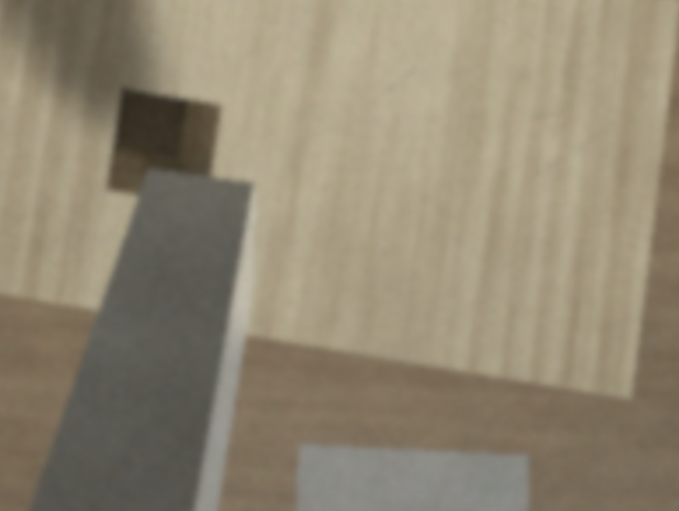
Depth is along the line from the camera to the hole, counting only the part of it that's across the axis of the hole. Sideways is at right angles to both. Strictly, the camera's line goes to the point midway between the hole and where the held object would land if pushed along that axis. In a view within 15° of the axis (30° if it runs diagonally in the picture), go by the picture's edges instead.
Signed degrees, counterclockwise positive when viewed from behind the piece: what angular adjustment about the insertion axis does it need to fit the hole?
-10

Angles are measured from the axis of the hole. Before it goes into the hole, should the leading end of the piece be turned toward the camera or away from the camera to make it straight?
away

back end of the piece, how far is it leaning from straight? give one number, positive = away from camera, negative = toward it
+7°

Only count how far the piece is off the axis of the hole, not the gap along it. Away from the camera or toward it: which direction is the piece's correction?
Toward the camera.

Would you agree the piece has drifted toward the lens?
No

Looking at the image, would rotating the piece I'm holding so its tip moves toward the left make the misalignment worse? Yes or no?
No

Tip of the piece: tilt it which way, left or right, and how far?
23° to the left
